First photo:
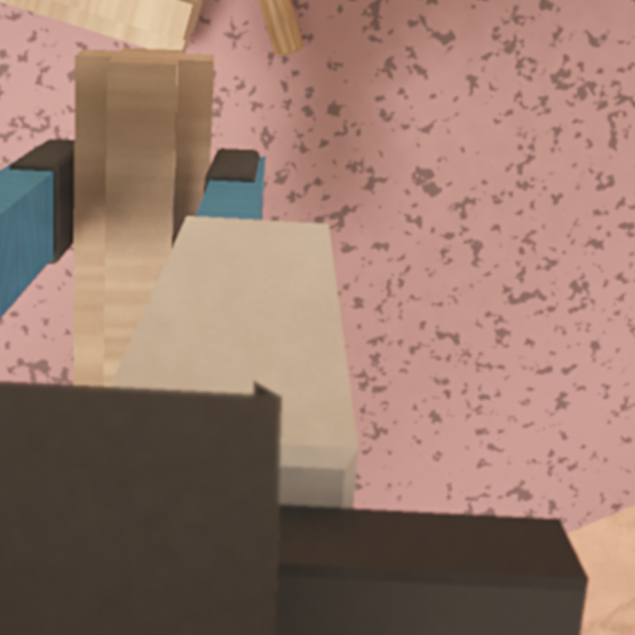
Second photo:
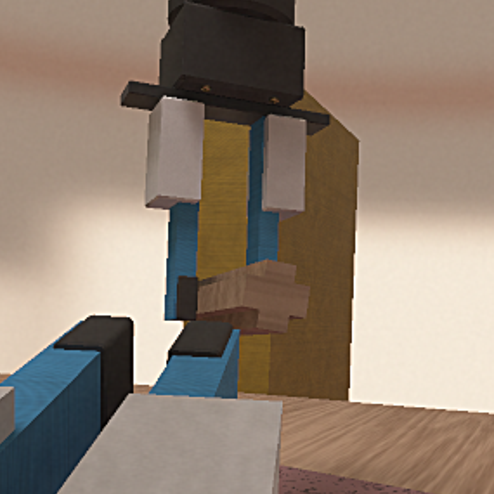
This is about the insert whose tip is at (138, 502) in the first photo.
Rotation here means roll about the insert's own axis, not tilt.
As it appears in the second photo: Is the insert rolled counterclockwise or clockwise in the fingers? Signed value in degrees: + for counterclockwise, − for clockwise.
-8

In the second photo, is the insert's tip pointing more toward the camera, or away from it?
toward
